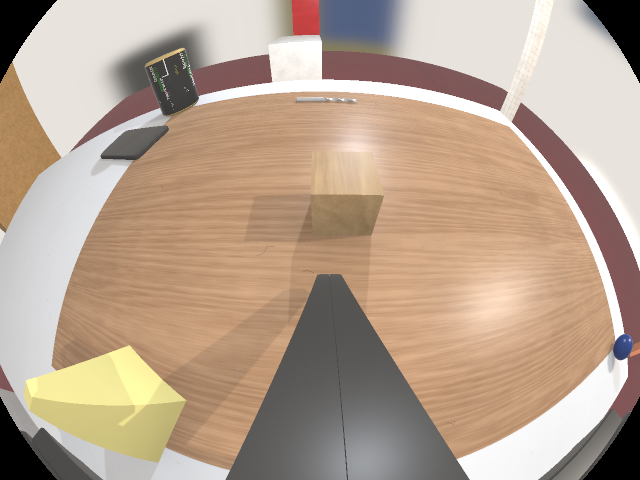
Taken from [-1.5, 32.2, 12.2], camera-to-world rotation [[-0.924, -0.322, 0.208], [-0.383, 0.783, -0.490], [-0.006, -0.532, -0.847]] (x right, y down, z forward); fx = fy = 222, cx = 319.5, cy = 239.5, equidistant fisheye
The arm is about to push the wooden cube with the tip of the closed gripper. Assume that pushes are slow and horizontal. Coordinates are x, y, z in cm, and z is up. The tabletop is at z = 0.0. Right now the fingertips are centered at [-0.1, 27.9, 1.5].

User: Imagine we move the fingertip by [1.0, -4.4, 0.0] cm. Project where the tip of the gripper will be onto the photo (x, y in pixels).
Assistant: [339, 211]

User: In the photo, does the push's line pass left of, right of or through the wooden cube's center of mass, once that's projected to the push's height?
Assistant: Through it

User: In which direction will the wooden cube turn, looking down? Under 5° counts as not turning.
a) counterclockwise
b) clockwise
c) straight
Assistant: c

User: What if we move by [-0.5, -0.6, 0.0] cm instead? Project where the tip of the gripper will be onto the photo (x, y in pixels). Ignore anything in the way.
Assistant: [341, 271]

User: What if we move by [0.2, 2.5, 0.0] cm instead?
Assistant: [306, 318]

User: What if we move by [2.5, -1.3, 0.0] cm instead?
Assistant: [296, 242]

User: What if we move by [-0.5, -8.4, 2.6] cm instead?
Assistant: [383, 149]
